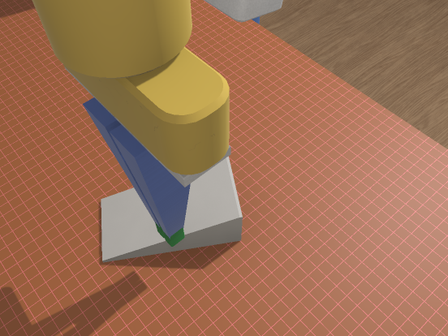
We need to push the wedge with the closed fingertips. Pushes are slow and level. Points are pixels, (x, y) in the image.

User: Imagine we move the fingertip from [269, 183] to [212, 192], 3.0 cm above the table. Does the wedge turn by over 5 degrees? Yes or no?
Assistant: No
